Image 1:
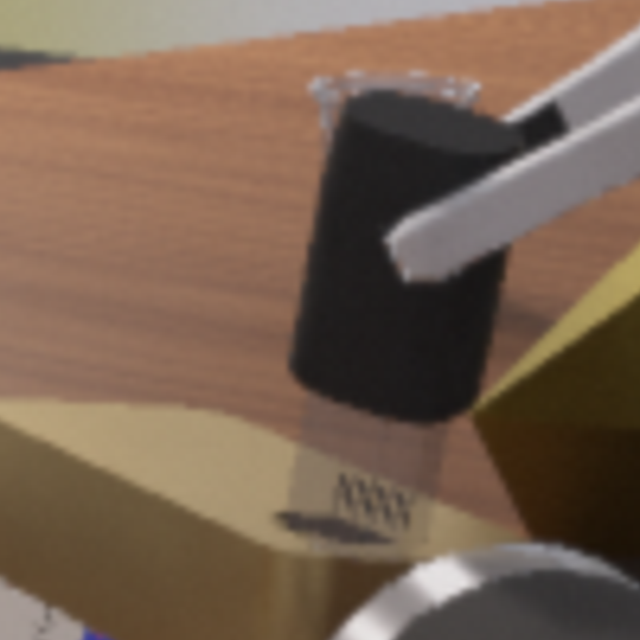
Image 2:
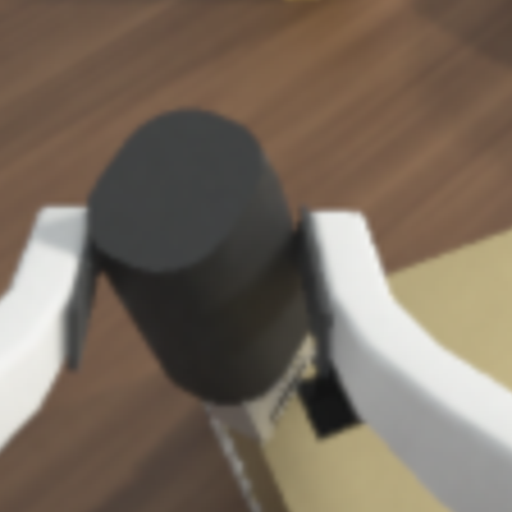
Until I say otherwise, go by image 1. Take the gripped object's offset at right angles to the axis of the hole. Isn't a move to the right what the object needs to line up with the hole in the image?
No

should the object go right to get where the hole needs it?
no

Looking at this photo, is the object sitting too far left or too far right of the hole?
It's sitting too far right.

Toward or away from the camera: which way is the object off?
Toward the camera

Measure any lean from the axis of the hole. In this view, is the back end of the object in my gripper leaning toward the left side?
No

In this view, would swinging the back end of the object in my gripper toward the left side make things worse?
No

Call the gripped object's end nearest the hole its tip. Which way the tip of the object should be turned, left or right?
It should be turned to the right.

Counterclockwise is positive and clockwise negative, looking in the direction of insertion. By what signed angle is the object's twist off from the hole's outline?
+36°

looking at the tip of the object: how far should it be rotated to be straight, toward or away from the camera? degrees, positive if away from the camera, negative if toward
-14°

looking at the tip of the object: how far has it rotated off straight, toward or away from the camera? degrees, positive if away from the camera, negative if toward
+14°
